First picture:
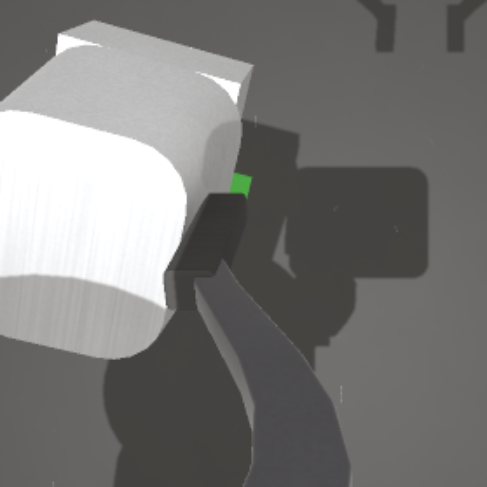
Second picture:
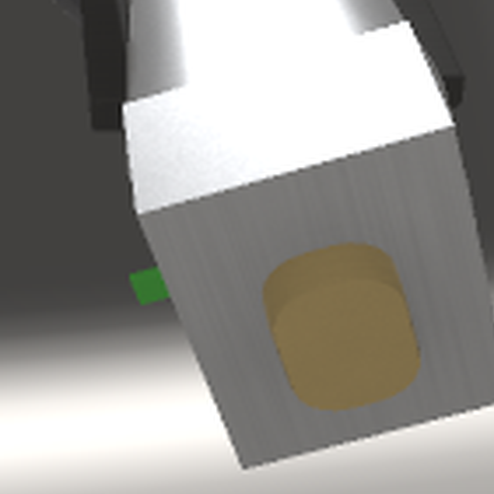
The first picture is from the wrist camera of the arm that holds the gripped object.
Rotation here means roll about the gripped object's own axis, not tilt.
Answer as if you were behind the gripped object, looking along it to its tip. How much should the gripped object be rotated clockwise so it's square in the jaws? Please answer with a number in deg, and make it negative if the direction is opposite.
-16

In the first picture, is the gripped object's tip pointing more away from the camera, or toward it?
away
